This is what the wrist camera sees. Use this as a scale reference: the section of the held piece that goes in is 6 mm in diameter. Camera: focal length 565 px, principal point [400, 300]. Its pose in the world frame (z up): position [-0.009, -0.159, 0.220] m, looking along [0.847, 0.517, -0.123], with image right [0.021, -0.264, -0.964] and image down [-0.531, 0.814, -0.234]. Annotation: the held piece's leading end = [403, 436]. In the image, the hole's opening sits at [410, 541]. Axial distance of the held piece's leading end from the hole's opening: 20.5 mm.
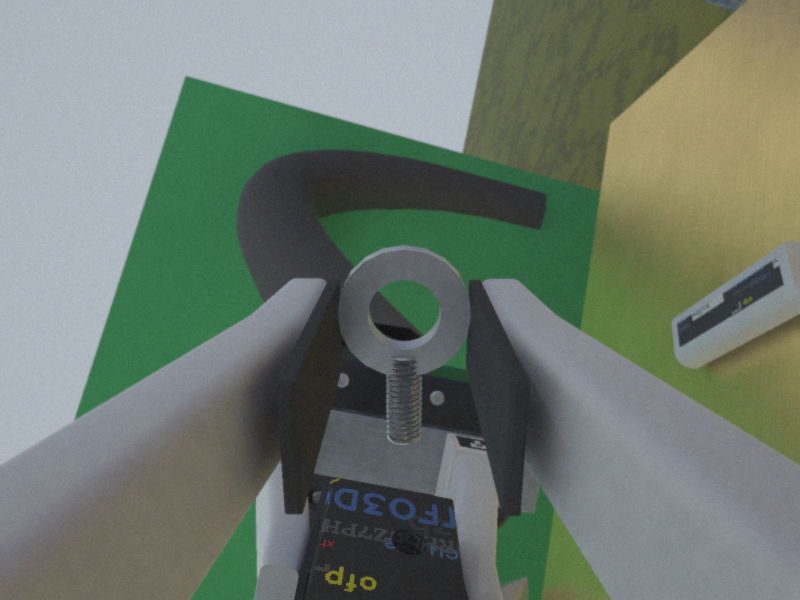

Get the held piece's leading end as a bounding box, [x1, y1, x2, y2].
[387, 428, 420, 445]

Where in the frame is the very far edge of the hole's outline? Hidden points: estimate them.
[412, 529]

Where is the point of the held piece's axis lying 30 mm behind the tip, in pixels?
[404, 266]

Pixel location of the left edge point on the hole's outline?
[391, 536]

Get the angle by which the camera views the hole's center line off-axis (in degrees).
52°

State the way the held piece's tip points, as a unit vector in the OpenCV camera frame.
[0.00, 0.96, 0.29]

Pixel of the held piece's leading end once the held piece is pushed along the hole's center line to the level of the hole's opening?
[381, 536]

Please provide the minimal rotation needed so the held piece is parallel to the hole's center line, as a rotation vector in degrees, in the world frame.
[11, 3, 1]

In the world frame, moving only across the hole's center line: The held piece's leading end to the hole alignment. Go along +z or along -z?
-z

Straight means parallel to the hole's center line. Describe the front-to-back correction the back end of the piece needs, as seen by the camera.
Leaning away from the camera

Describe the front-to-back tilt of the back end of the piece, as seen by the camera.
Leaning toward the camera

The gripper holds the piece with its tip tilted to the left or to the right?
The tip is tilted to the right.

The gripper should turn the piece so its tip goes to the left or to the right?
So the tip goes to the left.

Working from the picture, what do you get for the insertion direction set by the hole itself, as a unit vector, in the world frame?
[-0.28, 0.96, -0.07]
